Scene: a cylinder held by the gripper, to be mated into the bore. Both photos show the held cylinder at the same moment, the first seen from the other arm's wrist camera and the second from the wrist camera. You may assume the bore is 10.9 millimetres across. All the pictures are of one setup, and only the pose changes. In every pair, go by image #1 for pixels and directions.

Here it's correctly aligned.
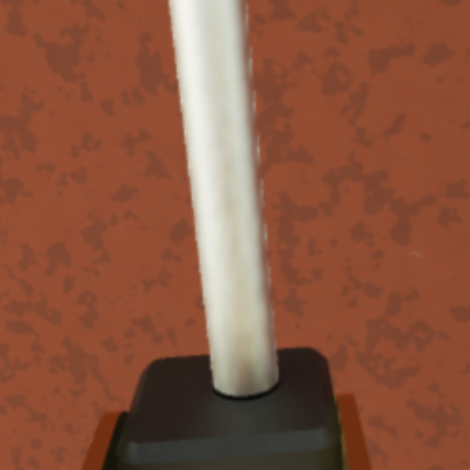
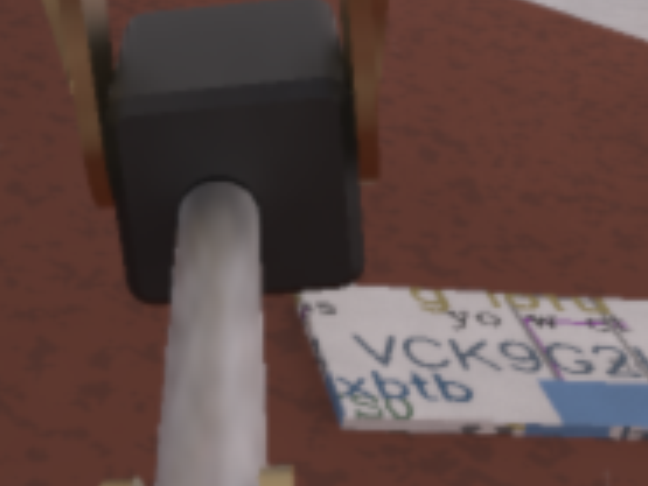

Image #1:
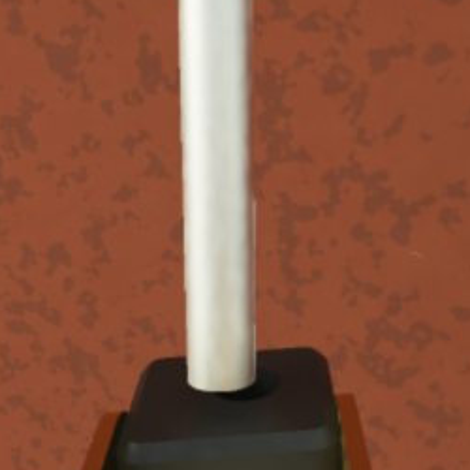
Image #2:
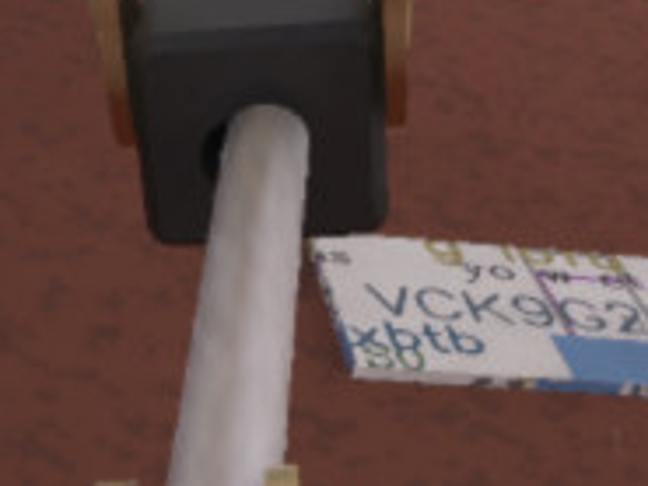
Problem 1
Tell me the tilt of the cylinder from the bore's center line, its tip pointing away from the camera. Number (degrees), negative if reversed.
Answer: -7

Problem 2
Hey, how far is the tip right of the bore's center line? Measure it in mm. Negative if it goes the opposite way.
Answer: -3.7

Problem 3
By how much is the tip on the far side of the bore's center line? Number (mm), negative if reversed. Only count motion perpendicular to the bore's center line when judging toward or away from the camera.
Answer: -3.2

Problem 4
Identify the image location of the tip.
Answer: (221, 378)

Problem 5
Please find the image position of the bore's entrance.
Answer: (246, 383)

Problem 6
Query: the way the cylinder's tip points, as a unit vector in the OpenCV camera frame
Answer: [0.00, 0.98, 0.19]

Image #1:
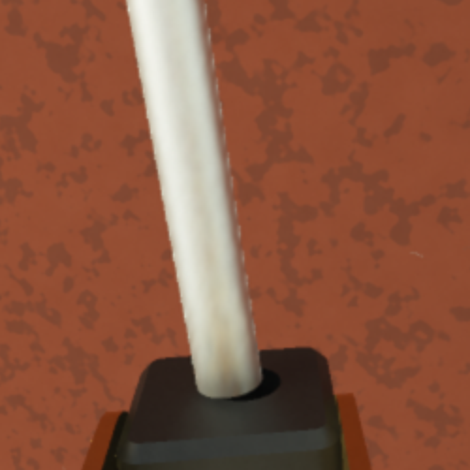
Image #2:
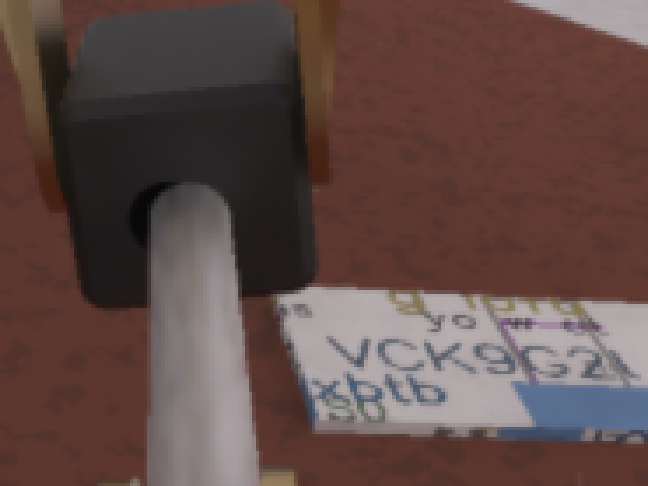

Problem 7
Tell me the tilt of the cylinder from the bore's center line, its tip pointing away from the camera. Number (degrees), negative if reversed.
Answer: 0

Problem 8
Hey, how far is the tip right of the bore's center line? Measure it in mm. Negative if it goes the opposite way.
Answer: -2.6

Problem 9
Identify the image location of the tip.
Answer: (229, 381)

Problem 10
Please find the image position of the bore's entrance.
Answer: (246, 383)

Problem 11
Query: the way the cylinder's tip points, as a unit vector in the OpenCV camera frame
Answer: [0.13, 0.94, 0.32]

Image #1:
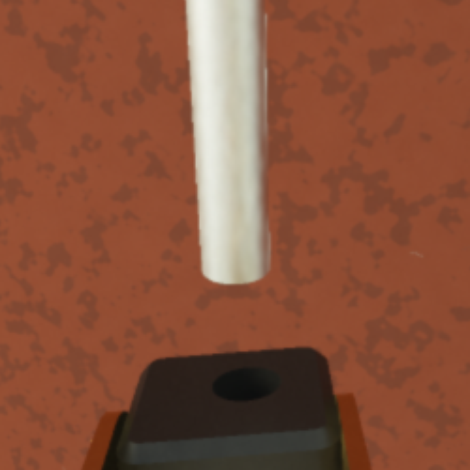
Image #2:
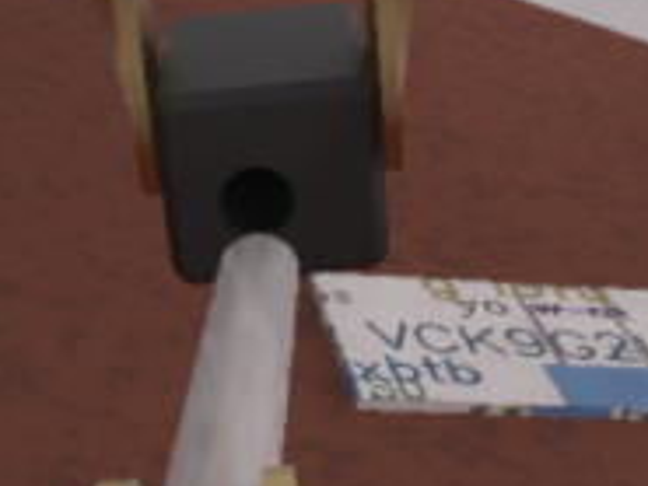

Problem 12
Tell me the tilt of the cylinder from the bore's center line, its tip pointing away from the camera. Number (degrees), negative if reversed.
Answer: +7

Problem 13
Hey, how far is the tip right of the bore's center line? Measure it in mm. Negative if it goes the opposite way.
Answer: +0.2

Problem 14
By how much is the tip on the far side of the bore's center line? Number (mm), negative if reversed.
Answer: +1.6

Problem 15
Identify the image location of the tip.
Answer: (236, 268)

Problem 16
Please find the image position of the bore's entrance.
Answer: (246, 383)

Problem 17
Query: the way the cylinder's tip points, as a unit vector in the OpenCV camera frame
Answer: [0.01, 0.90, 0.43]

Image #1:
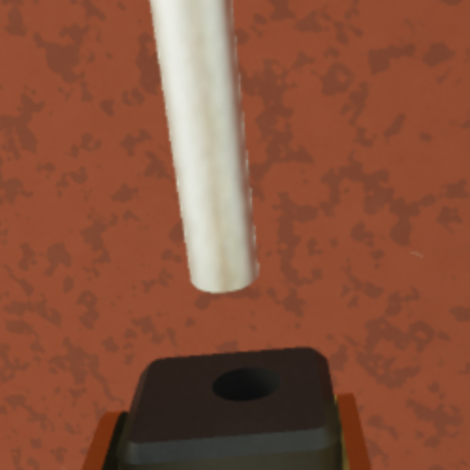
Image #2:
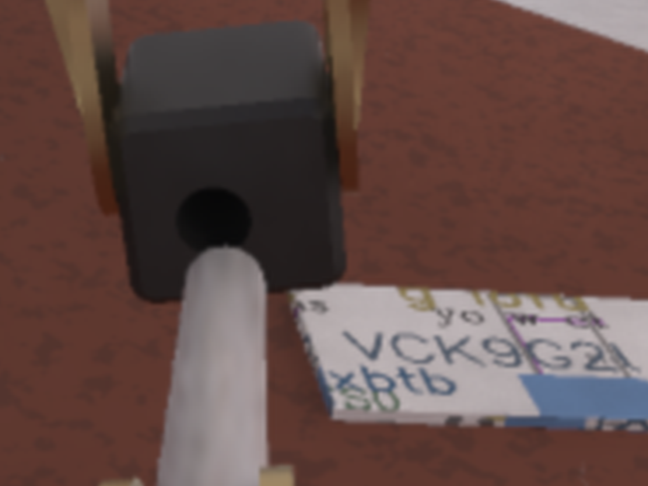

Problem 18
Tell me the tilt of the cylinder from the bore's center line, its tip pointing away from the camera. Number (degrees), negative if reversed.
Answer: +9

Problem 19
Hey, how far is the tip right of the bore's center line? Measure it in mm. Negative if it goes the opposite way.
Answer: -1.6

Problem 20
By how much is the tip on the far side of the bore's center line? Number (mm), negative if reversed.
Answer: +0.9

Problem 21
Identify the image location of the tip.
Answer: (225, 274)

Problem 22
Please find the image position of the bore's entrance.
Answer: (246, 383)

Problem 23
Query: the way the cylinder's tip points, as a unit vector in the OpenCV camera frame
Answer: [0.07, 0.89, 0.46]

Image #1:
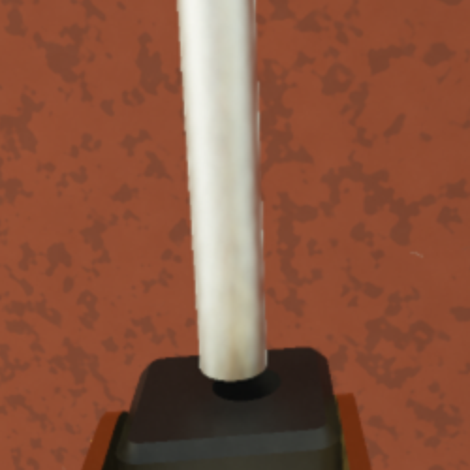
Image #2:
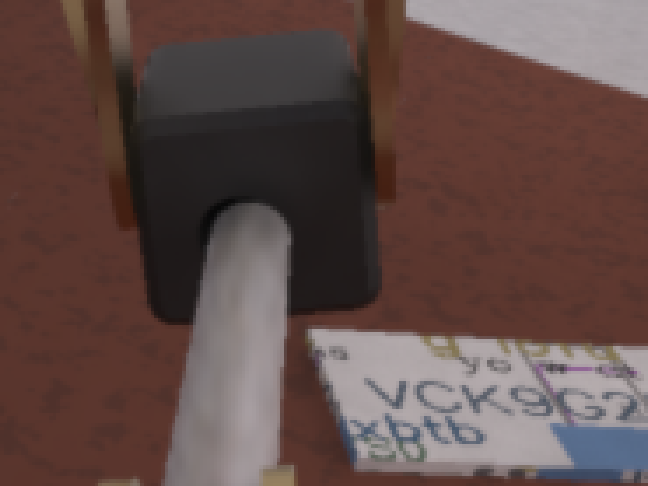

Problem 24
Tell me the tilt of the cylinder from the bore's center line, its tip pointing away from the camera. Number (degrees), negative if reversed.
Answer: 0

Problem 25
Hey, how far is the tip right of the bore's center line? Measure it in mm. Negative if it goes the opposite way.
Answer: -1.7

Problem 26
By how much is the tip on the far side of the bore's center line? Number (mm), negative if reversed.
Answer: -0.8

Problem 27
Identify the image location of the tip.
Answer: (233, 364)

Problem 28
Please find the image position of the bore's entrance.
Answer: (246, 383)

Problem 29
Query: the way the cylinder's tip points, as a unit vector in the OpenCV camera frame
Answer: [0.02, 0.95, 0.32]
